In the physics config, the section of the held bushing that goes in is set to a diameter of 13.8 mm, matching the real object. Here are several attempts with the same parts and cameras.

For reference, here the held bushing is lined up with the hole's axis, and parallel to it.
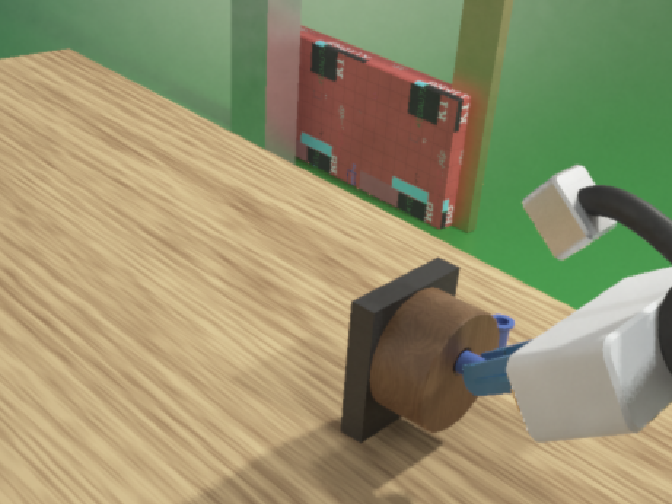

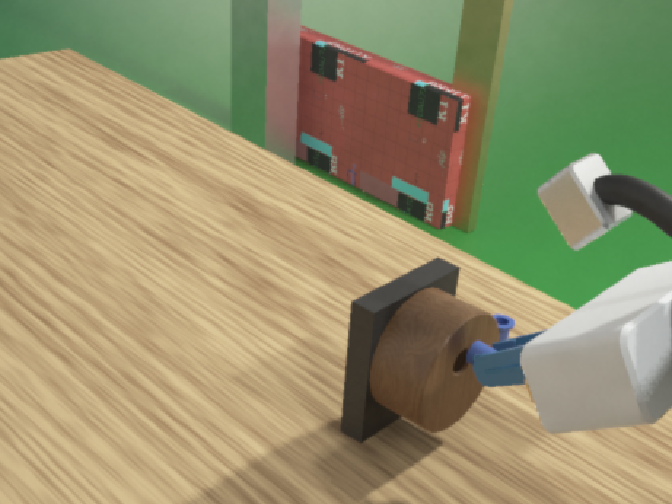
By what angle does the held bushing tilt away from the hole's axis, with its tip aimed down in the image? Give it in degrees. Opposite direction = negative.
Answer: -3
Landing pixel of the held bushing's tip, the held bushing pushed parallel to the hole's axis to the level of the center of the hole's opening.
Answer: [467, 348]
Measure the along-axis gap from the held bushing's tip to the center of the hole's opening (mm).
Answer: 4

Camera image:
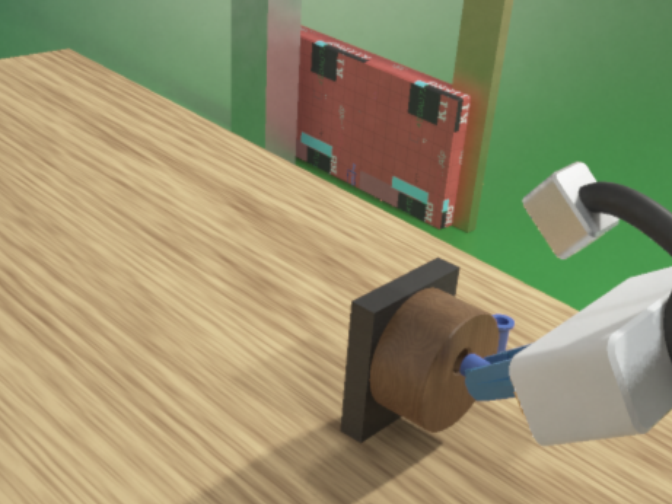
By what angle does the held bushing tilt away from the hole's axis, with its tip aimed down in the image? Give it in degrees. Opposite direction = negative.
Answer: -3
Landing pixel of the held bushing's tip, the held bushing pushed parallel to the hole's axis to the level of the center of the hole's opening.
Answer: [458, 359]
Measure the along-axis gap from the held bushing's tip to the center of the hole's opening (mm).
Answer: 7

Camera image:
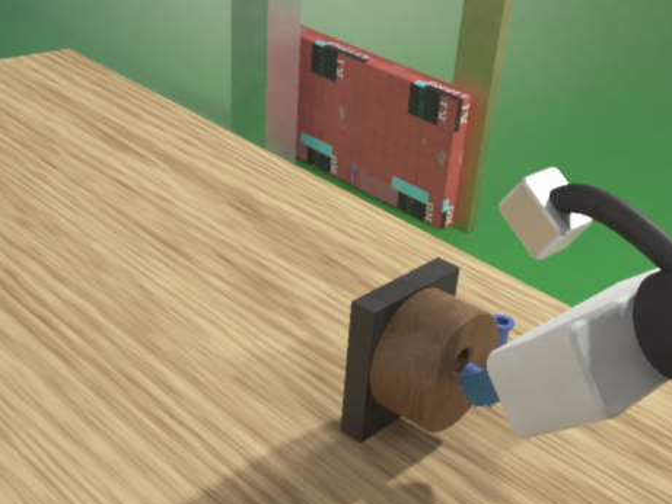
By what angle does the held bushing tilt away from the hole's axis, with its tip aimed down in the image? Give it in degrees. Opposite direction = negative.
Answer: -5
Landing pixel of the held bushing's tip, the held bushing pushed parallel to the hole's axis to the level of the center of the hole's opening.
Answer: [461, 371]
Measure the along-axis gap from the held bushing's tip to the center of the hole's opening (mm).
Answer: 2

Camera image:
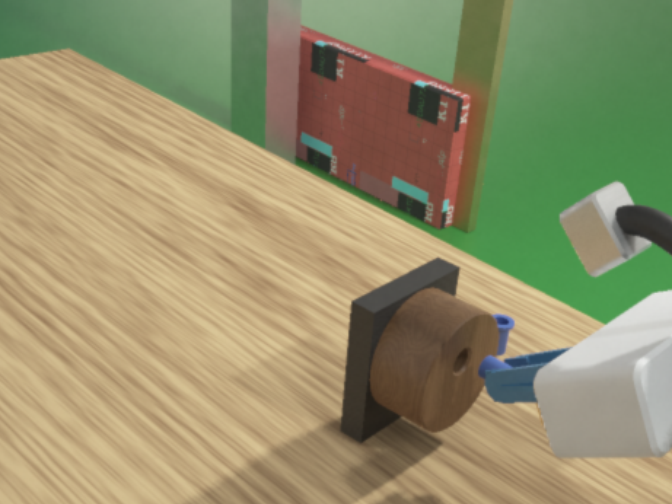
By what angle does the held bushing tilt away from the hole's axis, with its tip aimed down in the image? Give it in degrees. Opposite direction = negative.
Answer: -2
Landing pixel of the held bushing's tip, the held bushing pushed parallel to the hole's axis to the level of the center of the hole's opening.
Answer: [470, 358]
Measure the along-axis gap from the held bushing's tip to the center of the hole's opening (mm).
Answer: 11

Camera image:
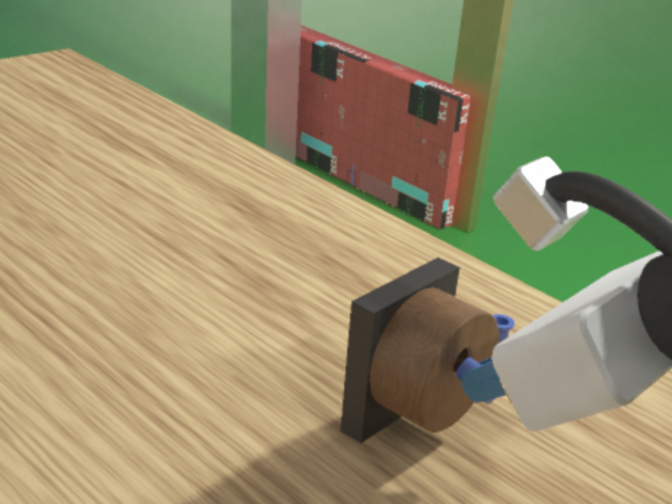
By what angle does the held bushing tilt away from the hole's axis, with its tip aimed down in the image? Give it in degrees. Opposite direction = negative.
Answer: -8
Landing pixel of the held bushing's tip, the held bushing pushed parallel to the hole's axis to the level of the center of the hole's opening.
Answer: [460, 366]
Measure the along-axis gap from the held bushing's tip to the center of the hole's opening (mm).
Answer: 2

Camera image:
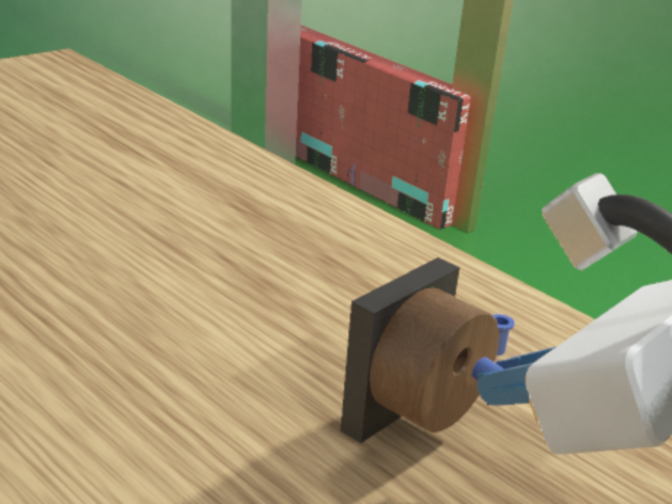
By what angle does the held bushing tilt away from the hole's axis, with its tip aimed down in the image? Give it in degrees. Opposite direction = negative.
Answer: -5
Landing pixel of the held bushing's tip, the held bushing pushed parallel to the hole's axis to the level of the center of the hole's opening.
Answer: [464, 360]
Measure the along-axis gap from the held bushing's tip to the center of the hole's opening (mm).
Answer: 11

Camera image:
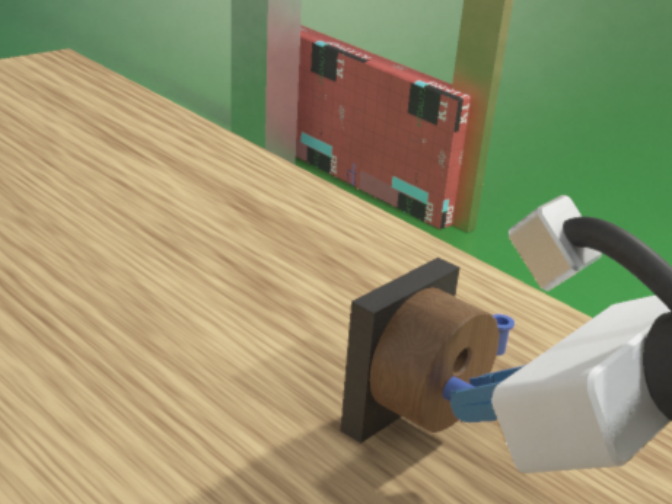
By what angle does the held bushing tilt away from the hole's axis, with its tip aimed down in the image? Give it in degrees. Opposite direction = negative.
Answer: 1
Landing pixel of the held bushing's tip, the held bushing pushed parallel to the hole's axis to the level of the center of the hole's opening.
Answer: [447, 386]
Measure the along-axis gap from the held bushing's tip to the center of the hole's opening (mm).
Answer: 2
